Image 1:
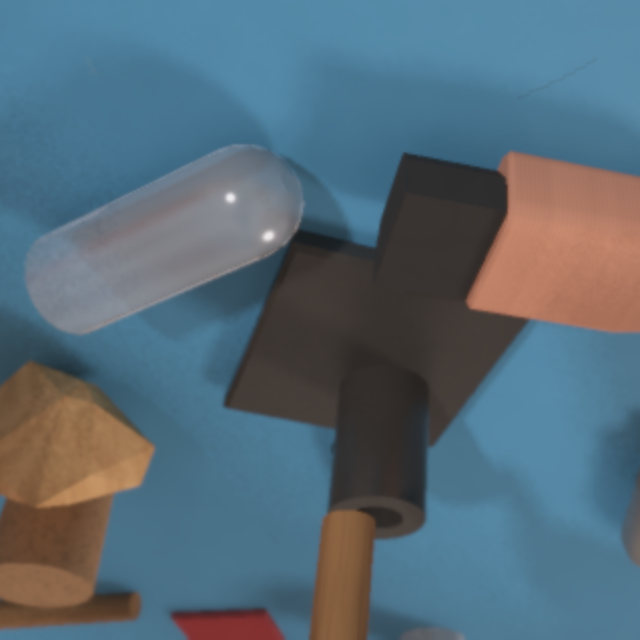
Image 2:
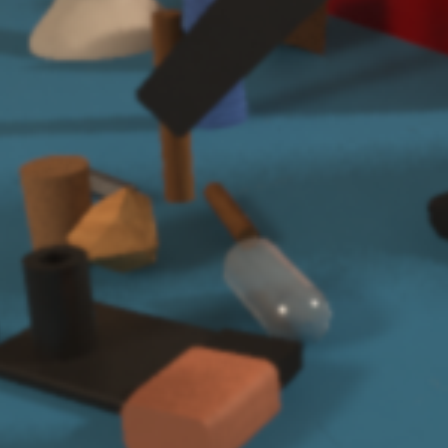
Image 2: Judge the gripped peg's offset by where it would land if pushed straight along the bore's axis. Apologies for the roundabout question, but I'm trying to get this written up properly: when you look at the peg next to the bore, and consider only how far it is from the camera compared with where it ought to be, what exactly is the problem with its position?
It's too close to the camera
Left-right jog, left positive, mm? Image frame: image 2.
31 mm
